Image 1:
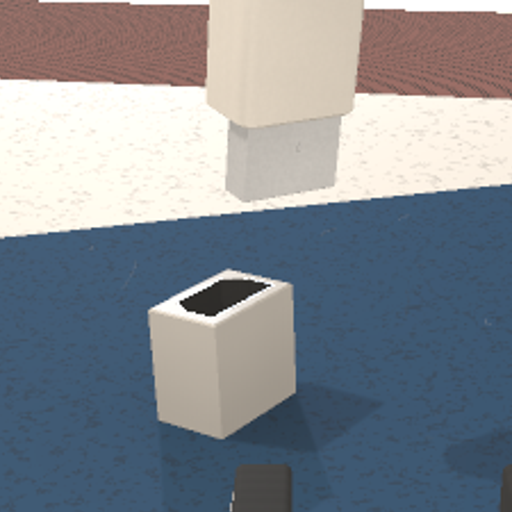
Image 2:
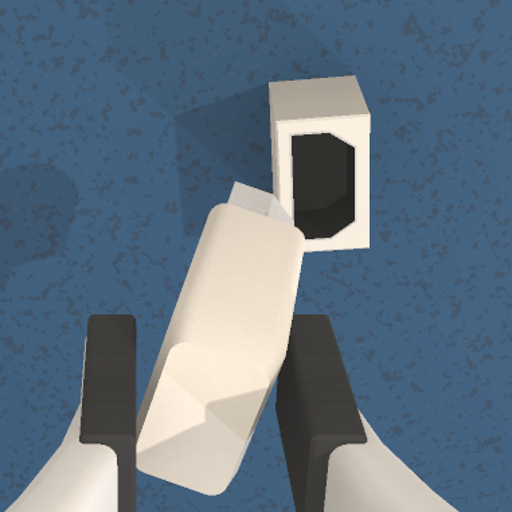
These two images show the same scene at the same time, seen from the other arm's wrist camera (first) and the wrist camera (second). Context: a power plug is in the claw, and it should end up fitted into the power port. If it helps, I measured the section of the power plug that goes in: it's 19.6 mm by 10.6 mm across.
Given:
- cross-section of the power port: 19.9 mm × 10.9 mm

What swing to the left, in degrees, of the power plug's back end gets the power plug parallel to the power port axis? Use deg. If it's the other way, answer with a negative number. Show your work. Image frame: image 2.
Leading end at [247, 245]
50 mm back along its center line: [203, 404]
If it were straight, that would be at [259, 406]
The difference has a component of 54.6 px to the left
At about 7.95 px/mm, that's 54.6 / 7.95 = 6.9 mm
Its back end leans asin(6.9 / 50) = 8° that way, so its leading end points to the right
Final answer: -8

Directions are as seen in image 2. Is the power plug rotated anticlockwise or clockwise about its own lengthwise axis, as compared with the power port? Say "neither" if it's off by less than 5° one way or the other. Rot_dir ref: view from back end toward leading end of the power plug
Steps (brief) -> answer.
Across its leading end, its midline runs from [216, 234] to [278, 256]
Matched to the power port, that would run from [214, 245] to [279, 244]
So it's rolled about 22° clockwise
Final answer: clockwise
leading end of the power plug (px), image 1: [274, 184]
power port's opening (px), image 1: [221, 295]
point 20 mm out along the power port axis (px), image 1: [215, 195]
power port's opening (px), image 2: [323, 186]
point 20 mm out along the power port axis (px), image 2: [334, 231]
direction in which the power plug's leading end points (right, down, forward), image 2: [0.19, -0.50, 0.85]
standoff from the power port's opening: 24.5 mm
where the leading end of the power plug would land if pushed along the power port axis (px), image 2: [243, 190]
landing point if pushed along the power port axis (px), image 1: [279, 310]
